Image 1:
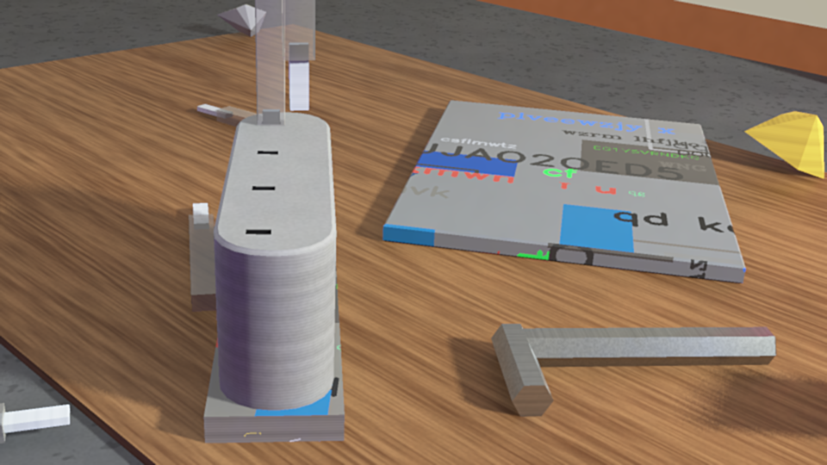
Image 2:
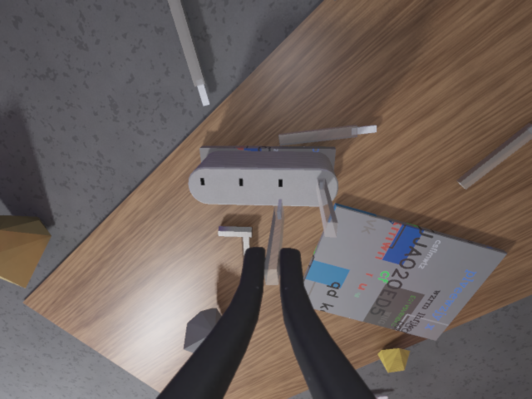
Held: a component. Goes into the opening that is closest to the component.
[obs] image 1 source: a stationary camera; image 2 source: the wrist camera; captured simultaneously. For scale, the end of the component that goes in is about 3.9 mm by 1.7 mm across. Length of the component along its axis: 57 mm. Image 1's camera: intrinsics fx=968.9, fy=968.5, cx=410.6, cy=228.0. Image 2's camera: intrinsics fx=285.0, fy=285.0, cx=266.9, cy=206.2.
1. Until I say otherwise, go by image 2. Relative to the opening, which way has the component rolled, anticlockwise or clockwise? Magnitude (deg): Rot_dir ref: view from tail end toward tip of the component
Unclear from this view: probably between 12° clockwise and 19° anticlockwise. I'd look again from closer, or from another side.
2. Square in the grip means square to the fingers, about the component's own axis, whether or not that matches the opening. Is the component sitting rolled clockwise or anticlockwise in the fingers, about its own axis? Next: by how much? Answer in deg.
Can't tell exactly from this view: probably between 12° clockwise and 20° anticlockwise. A closer look or another angle would help.
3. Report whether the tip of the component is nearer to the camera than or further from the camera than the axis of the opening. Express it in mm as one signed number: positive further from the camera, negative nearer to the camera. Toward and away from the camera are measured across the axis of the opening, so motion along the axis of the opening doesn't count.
6.6
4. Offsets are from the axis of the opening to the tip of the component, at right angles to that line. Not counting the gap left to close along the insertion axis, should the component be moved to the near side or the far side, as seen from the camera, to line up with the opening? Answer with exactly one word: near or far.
near
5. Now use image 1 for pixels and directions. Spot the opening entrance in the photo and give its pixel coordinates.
(267, 152)
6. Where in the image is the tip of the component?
(299, 109)
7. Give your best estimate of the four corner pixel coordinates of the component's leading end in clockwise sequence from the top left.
(289, 108), (308, 107), (308, 110), (290, 110)
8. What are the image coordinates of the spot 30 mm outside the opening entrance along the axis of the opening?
(266, 12)
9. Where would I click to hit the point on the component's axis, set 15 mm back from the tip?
(298, 39)
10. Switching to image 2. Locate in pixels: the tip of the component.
(280, 202)
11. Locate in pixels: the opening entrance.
(280, 182)
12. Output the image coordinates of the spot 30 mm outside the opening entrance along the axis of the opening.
(277, 209)
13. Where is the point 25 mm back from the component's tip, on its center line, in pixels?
(277, 227)
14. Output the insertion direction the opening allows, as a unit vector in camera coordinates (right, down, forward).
[0.08, -0.45, 0.89]
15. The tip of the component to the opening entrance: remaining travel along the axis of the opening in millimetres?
9.6 mm
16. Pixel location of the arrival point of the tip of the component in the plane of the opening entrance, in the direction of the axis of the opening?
(281, 194)
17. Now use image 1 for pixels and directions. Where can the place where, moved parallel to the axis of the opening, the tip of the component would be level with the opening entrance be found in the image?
(299, 152)
